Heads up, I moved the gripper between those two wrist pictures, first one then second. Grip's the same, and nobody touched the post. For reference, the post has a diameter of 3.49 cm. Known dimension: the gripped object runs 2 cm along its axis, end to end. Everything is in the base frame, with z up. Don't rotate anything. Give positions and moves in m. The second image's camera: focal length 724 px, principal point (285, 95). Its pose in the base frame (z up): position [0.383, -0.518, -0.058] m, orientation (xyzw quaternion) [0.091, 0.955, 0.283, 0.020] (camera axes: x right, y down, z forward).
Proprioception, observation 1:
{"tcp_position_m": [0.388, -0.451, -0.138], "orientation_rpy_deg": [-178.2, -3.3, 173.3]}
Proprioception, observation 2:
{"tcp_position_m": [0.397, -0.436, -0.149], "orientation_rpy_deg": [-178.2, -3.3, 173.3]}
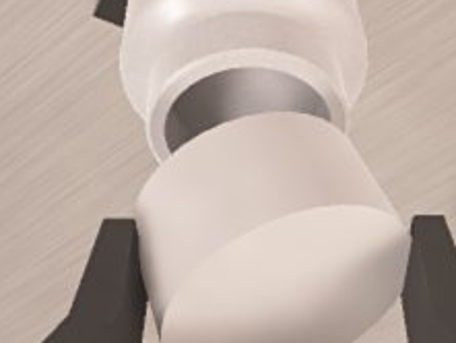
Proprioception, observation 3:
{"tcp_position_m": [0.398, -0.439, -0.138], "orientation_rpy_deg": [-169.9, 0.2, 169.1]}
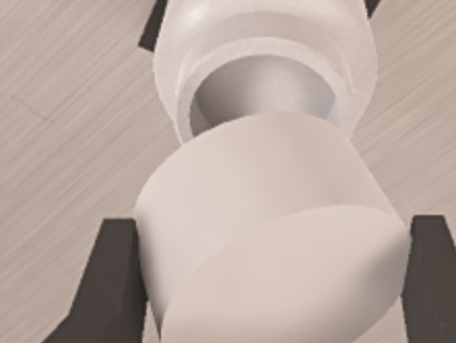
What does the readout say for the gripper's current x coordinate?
0.398 m
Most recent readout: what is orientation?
[-169.9, 0.2, 169.1]
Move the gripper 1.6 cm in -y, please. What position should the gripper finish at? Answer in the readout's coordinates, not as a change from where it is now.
[0.398, -0.455, -0.138]
